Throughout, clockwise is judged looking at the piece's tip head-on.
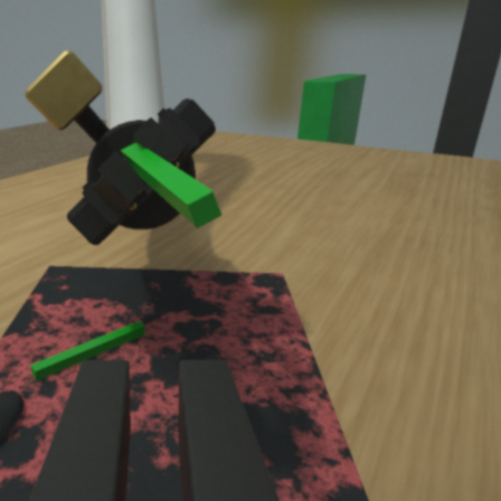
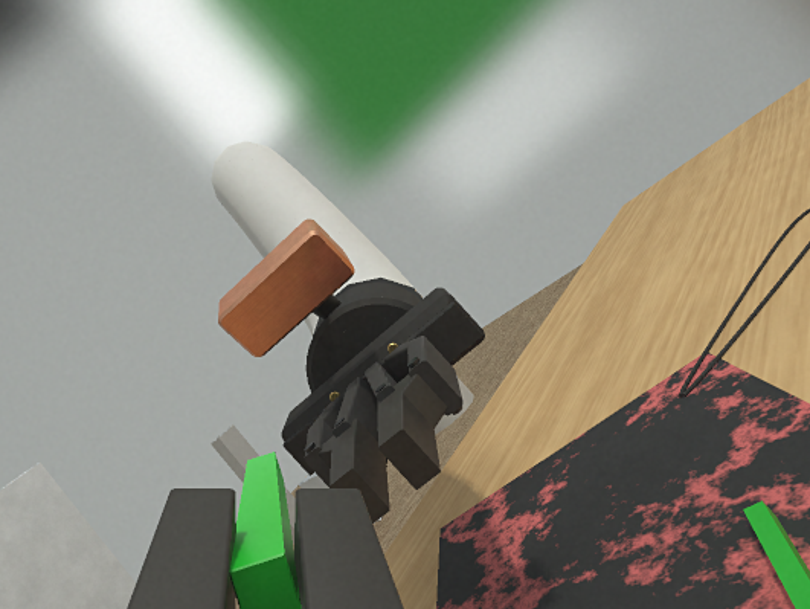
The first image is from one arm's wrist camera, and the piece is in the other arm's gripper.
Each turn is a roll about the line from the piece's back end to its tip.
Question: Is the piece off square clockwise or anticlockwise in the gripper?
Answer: Clockwise
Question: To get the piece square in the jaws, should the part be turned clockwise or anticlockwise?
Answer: Anticlockwise
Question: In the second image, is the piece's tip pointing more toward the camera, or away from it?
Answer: Away
